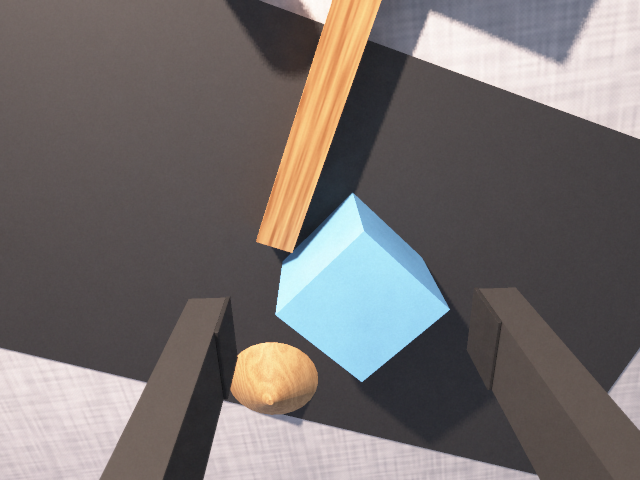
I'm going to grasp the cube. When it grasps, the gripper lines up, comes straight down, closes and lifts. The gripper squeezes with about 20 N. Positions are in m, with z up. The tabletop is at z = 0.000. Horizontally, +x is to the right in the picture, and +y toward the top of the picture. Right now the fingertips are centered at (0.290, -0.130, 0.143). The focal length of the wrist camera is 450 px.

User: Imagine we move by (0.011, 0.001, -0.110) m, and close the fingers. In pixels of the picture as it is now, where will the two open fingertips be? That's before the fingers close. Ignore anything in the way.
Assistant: (287, 210) and (425, 205)

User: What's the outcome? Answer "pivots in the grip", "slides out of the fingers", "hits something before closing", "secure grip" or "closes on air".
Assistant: slides out of the fingers

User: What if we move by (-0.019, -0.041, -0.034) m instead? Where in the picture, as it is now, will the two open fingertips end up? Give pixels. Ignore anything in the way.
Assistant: (208, 365) and (384, 358)

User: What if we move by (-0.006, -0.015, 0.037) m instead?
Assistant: (190, 463) and (485, 452)

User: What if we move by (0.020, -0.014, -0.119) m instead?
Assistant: (304, 229) and (434, 225)

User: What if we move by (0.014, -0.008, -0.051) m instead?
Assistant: (288, 275) and (462, 269)

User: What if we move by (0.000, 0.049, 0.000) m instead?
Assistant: (220, 173) and (493, 164)

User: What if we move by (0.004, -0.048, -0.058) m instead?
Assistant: (270, 344) and (425, 338)

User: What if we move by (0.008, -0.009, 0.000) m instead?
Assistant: (261, 351) and (490, 343)

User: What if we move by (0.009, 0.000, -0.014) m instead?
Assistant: (268, 303) and (483, 296)
